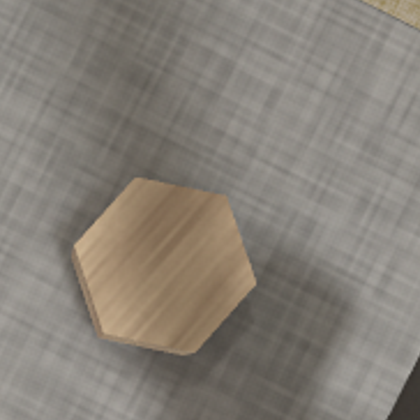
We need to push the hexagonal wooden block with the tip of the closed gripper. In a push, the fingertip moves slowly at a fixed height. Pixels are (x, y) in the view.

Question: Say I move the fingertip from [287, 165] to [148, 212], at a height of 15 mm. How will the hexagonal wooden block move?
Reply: It slides, and turns counterclockwise by about 35° (seen from above).
